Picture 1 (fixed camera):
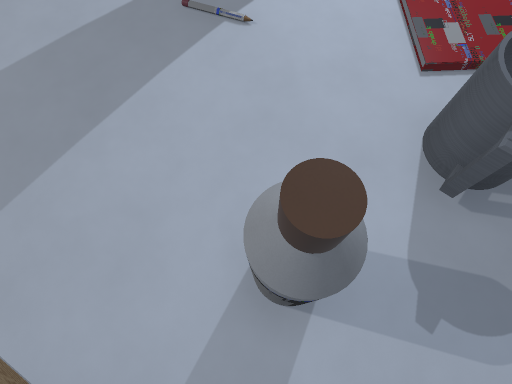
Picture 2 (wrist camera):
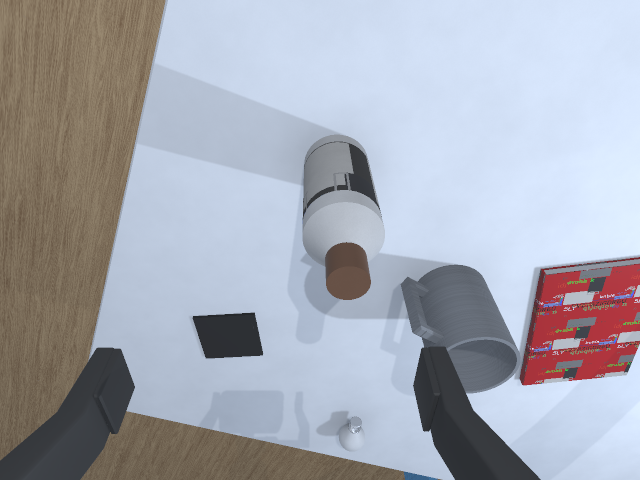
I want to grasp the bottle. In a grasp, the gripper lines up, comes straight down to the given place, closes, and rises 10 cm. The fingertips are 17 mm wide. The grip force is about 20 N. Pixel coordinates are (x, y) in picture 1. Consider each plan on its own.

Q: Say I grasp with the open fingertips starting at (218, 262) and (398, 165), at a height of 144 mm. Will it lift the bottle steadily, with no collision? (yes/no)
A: yes

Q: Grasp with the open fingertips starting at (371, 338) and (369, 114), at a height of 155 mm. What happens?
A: It slips out as the fingers close.

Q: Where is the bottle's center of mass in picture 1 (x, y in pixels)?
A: (295, 252)
